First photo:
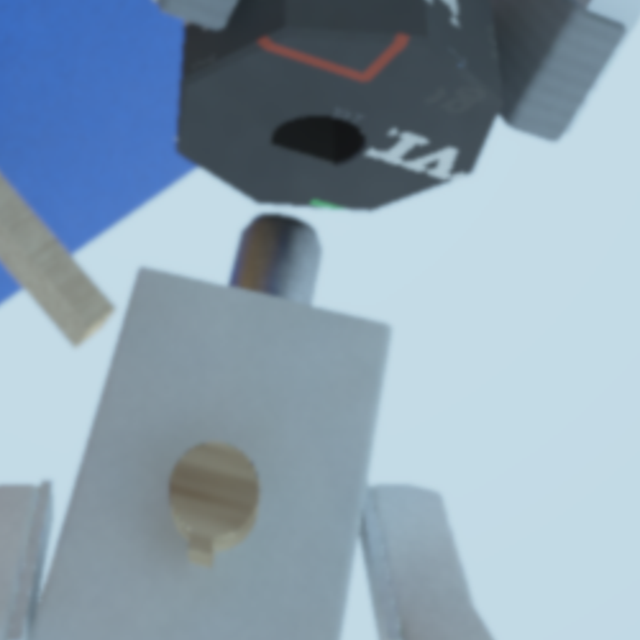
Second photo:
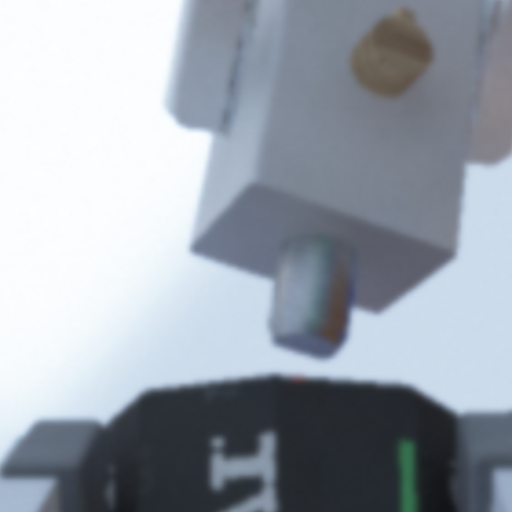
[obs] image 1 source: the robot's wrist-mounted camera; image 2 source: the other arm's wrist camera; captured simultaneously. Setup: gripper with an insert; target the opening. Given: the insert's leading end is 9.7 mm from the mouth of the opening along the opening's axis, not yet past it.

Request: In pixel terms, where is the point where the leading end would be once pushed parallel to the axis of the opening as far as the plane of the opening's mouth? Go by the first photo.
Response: [284, 157]

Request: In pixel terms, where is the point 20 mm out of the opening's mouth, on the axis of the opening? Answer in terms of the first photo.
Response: [320, 297]

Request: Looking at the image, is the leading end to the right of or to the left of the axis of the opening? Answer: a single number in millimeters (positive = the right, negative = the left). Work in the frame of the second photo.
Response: 2.0

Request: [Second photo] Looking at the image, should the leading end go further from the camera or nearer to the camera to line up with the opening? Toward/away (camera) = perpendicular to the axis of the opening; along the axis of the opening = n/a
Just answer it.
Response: Nearer

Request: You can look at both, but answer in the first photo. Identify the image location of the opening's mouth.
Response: [317, 142]

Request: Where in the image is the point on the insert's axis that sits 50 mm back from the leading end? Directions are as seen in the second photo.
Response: [357, 9]

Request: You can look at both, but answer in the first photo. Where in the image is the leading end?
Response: [284, 228]

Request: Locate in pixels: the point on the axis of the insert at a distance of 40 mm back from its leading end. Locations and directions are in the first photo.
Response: [200, 592]

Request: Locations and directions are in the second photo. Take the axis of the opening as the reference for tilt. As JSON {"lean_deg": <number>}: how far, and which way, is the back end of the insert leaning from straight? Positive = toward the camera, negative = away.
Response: {"lean_deg": -9}

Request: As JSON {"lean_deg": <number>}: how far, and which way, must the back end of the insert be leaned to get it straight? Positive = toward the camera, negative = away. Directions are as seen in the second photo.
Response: {"lean_deg": 9}

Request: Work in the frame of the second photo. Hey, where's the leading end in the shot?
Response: [305, 347]

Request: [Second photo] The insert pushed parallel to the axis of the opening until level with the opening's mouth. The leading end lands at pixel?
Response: [306, 428]

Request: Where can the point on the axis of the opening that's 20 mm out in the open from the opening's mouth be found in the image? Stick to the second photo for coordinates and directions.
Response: [286, 252]

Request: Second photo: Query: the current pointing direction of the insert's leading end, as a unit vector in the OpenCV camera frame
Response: [-0.13, 0.89, -0.44]

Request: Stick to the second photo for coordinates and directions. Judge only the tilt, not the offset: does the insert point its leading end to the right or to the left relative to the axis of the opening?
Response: Left

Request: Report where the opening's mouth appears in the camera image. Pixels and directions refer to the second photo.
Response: [288, 419]

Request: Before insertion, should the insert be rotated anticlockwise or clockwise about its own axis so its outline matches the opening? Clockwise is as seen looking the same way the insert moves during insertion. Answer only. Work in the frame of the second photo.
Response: Clockwise

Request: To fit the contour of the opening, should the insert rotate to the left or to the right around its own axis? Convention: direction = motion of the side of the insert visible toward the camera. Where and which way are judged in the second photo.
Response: Left

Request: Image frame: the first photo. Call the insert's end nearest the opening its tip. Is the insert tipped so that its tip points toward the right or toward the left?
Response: Its tip points toward the right.

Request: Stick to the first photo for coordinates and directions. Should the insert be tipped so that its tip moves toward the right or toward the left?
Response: Its tip should move toward the left.
